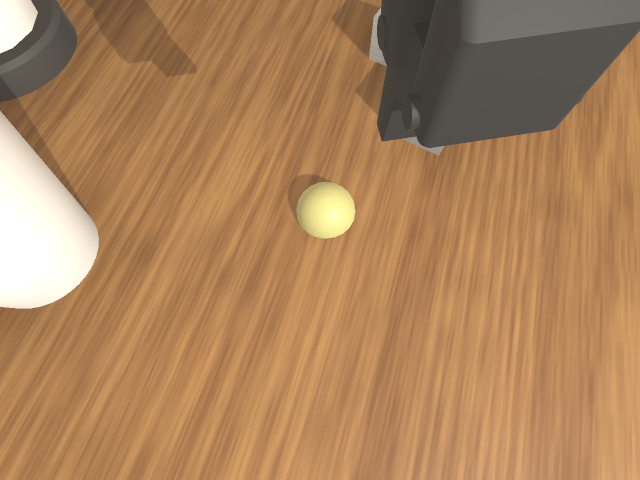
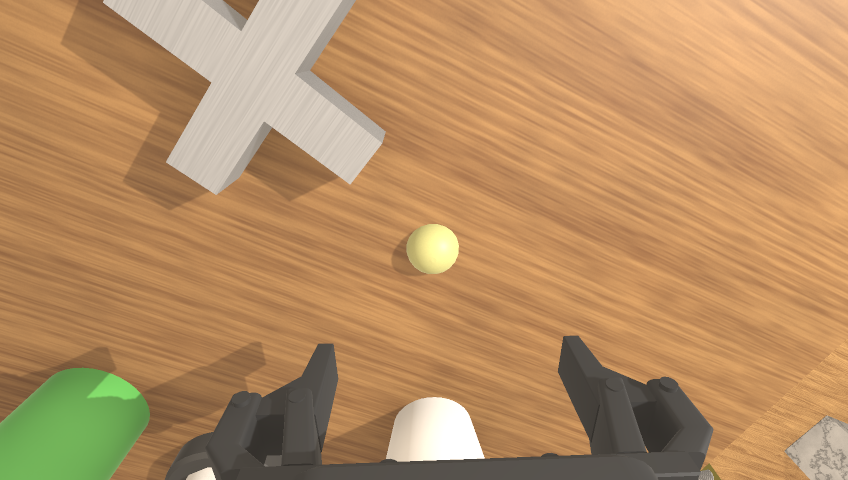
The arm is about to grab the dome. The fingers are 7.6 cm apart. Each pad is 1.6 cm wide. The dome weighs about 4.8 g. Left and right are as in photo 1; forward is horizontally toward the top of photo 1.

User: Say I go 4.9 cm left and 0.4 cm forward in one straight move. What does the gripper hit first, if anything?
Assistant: Nothing
